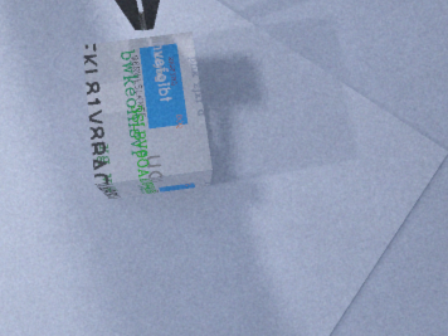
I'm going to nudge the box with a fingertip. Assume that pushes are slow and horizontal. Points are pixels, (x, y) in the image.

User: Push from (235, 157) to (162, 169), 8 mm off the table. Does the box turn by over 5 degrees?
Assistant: Yes.
